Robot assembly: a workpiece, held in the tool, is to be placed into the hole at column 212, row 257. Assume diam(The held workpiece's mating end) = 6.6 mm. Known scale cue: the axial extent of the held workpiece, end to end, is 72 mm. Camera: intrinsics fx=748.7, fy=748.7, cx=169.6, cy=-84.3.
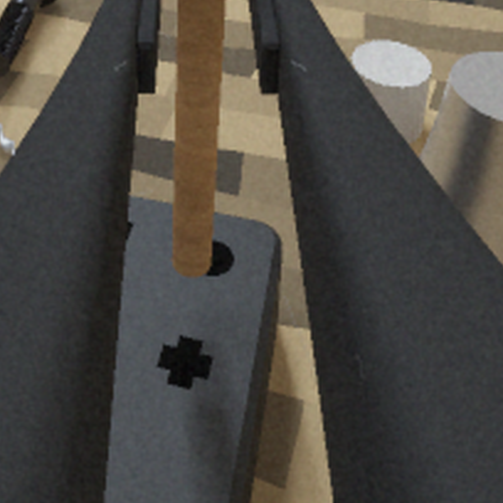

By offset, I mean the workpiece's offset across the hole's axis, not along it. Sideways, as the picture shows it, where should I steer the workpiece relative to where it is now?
Further right
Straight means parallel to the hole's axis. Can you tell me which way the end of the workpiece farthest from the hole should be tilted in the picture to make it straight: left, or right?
Left
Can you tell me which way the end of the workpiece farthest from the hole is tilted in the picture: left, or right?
Right
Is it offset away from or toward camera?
Toward
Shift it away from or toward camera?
Away
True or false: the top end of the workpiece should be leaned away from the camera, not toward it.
True
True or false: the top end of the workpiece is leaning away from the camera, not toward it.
False
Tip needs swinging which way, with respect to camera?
Toward the camera.
